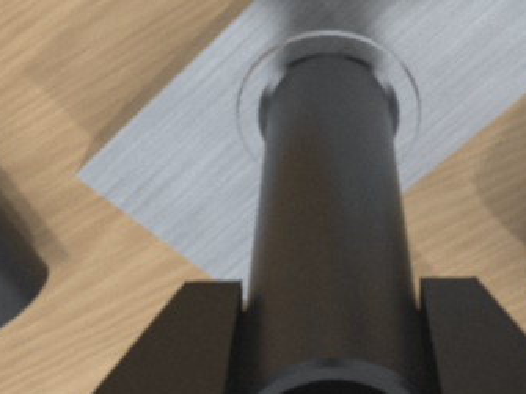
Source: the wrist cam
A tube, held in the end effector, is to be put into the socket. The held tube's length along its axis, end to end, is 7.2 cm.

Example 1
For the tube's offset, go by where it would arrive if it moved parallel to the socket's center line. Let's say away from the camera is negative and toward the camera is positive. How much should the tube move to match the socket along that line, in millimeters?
-1.8 mm

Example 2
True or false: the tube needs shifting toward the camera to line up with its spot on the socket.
False
